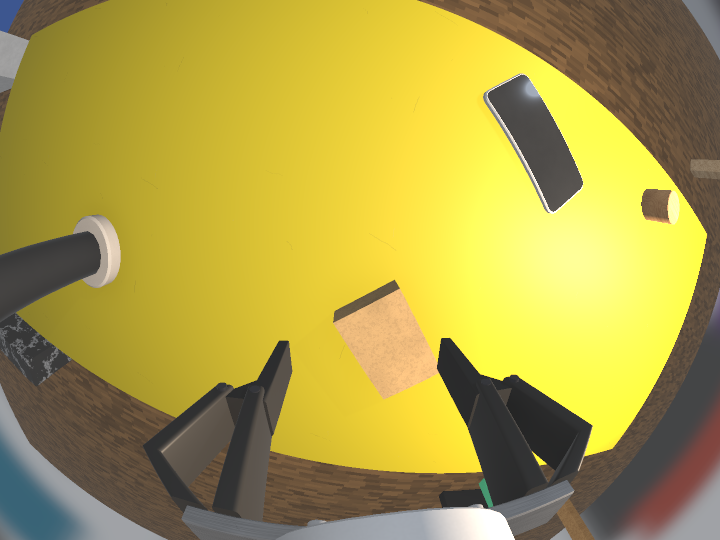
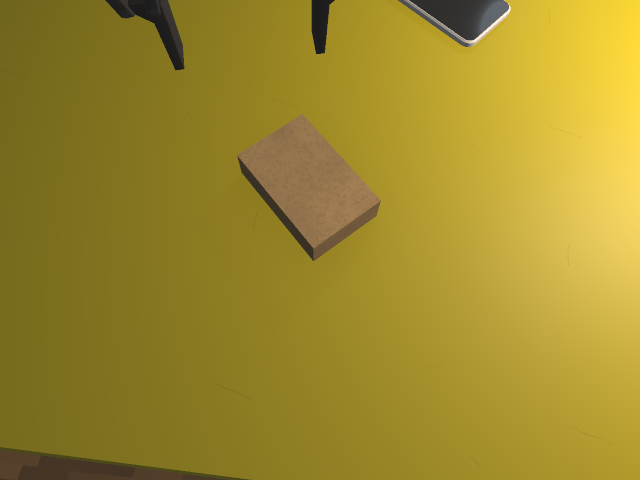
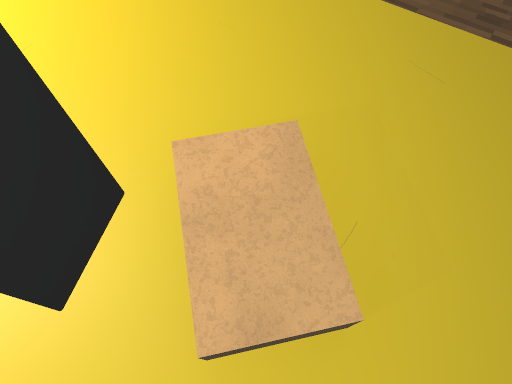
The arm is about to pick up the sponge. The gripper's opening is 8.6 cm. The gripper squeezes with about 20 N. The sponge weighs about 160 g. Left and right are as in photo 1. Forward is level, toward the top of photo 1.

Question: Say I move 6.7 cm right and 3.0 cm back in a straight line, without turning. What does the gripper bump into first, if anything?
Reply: Nothing
